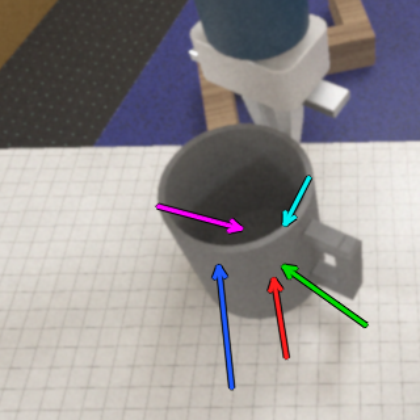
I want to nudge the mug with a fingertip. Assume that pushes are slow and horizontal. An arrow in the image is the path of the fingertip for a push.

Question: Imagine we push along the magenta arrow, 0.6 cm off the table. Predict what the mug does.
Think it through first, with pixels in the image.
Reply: The push goes from [158, 206] to [240, 228].
In the image, it goes mostly right.
The center of mass is at [262, 236]. Projected to the push's height, it's at [270, 259].
The push's line passes above the center of mass.
Pushing right, above the center of mass, turns it clockwise.
Answer: It slides, and turns clockwise by about 10° (seen from above).
